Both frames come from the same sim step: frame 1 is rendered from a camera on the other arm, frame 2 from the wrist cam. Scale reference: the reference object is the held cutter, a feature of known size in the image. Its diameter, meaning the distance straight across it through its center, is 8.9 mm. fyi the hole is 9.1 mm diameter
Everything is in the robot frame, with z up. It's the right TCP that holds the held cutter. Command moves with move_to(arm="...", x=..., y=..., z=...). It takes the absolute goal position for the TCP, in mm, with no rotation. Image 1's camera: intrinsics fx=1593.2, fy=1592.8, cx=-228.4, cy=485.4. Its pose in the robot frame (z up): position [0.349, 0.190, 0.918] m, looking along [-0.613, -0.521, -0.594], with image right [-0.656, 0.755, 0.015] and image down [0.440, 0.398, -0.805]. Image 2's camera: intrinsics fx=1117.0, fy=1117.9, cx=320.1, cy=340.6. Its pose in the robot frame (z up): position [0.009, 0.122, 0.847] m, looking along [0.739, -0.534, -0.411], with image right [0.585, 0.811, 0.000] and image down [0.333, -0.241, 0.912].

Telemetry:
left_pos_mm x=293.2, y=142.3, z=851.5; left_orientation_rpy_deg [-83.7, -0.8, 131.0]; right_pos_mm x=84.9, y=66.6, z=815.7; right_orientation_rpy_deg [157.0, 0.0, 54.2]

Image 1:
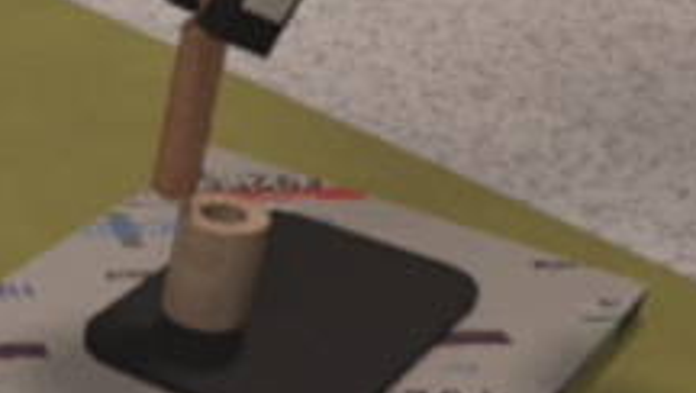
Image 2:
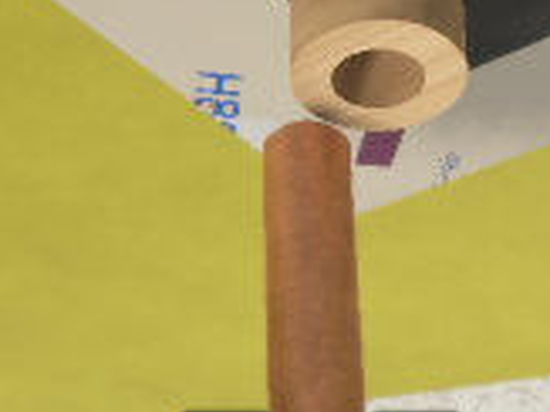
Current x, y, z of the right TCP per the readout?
x=84.9, y=66.6, z=815.7
